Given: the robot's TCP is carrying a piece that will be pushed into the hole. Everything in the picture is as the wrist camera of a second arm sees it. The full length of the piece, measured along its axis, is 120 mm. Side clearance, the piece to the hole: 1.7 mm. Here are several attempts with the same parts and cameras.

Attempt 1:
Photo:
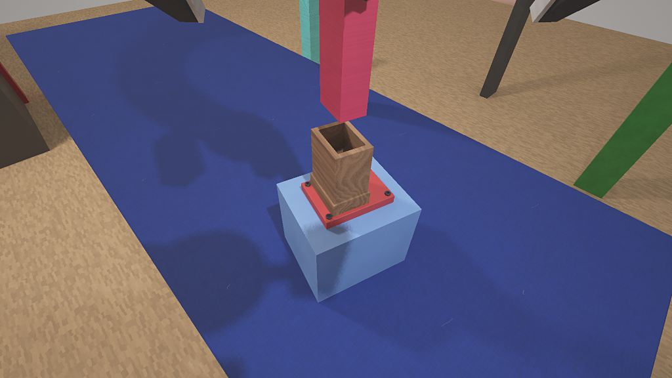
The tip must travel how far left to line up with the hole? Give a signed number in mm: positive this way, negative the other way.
0.0
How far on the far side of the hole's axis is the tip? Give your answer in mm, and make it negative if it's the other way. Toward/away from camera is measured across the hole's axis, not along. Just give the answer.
0.0
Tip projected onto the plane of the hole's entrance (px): [341, 137]

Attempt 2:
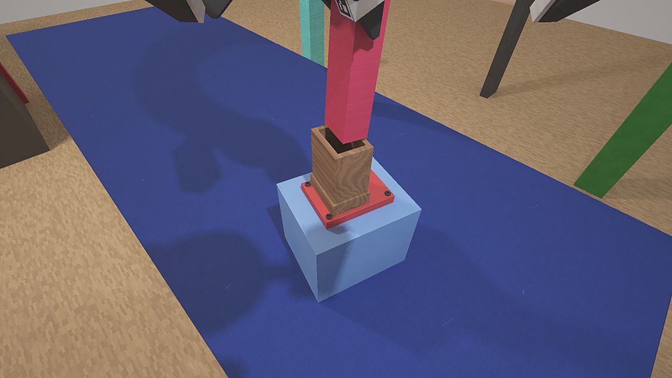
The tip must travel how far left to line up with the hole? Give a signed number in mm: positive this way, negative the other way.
+3.1
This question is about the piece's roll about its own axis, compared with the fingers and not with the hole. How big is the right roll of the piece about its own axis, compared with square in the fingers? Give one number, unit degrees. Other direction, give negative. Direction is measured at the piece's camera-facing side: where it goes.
+0.1
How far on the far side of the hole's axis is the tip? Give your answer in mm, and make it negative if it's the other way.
+5.0
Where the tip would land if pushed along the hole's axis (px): [345, 134]

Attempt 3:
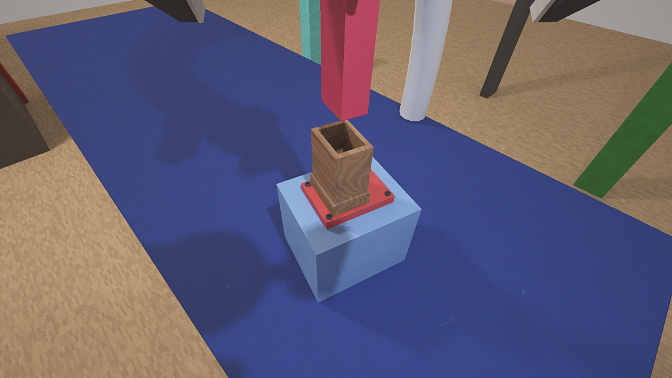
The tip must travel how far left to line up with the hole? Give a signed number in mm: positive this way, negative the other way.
+0.9
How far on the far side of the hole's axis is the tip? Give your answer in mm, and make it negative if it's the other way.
+0.6
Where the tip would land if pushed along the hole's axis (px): [342, 137]
